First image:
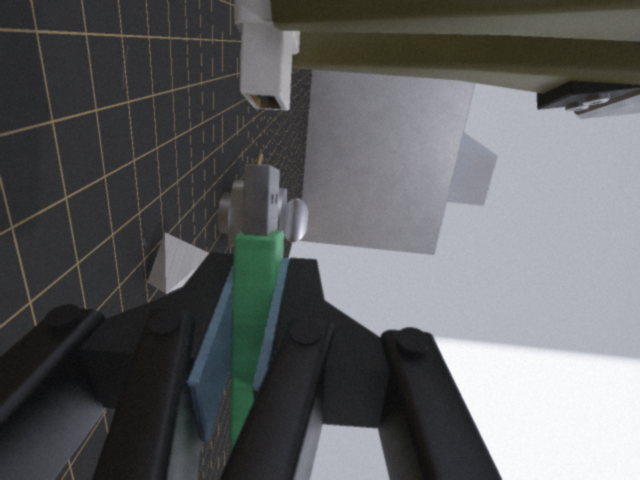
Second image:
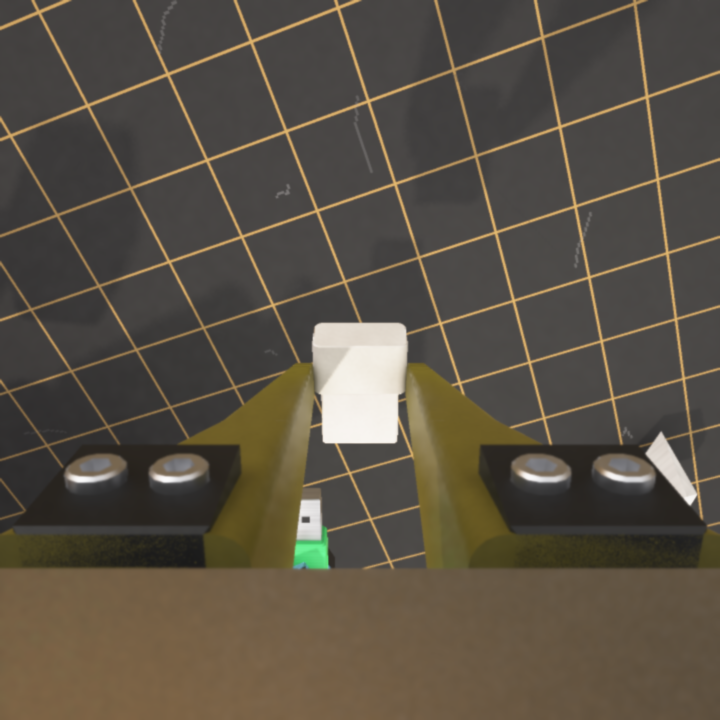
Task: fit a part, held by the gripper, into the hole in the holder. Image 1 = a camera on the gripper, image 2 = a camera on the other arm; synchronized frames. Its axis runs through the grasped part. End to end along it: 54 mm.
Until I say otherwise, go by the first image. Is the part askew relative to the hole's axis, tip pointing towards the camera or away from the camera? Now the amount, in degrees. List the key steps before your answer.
Tip at [263, 166]
30 mm back along its center line: [257, 327]
If it were straight, that would be at [256, 327]
The difference has a component of 0.1 px towards the camera
At about 1.7 px/mm, that's 0.1 / 1.7 = 0.1 mm
Its tail end leans asin(0.1 / 30) = 0° that way
Answer: 0°
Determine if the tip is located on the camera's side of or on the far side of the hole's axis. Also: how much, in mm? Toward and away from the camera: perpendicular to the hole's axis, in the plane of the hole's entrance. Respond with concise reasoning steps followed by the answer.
The first image: tip at [263, 166], hole at [266, 102]
The second image: tip at [293, 493], hole at [360, 433]
Let g be the gap along the axis, d the offset away from the first image's camera, and s the offset to the right in the first image
s ≈ 0.0 mm
In the first image it looks 11.2 mm out along the axis: 0.98 g + 0.21 d = 11.2
In the second image it looks -14.9 mm across the axis (right is positive): 0.99 d + 0.17 s = -14.9
Solving: g = 14.7 mm, d = -15.1 mm
Answer: Camera's side, 15.1 mm
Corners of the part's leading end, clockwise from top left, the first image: [243, 163], [270, 164], [279, 169], [257, 168]
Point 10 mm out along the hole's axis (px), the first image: [264, 149]
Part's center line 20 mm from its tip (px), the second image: [297, 560]
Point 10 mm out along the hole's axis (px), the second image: [360, 470]
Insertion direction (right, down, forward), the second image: [0.00, -0.89, -0.47]
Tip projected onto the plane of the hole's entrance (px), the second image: [290, 439]
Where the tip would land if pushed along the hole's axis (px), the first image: [266, 83]
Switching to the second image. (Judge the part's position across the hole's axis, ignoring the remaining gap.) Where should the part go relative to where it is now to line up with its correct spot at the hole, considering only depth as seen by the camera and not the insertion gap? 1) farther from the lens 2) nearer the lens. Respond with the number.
1
